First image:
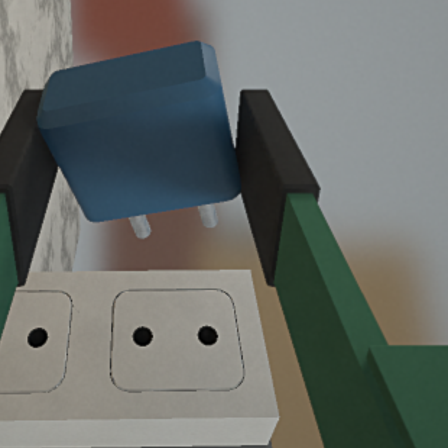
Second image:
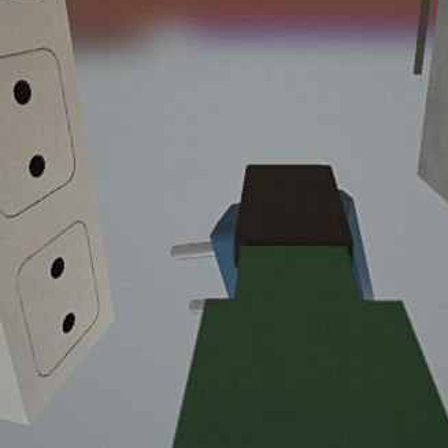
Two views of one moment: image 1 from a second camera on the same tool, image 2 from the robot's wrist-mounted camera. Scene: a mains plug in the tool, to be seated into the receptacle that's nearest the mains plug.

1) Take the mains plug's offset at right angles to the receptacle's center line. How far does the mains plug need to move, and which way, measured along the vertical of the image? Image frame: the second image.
9.8 mm toward the bottom
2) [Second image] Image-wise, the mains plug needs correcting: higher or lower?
Lower
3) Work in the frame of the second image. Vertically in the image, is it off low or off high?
High
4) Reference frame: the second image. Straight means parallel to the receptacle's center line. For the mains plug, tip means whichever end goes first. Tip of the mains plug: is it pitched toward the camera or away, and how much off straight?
Away, 10°
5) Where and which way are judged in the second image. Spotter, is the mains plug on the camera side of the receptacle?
No
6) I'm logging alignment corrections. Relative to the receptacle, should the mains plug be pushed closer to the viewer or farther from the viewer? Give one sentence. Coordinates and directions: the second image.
It should be pushed closer to the viewer.
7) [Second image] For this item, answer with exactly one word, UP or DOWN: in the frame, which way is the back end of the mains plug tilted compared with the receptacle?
UP
